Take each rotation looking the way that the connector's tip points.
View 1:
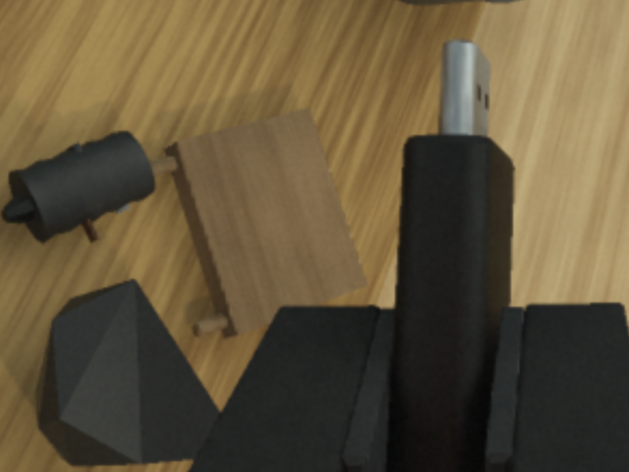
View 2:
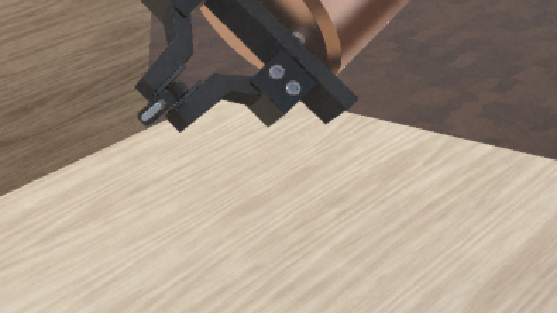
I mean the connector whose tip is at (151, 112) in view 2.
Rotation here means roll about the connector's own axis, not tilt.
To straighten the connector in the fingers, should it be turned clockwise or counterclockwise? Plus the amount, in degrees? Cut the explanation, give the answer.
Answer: Clockwise, 4°
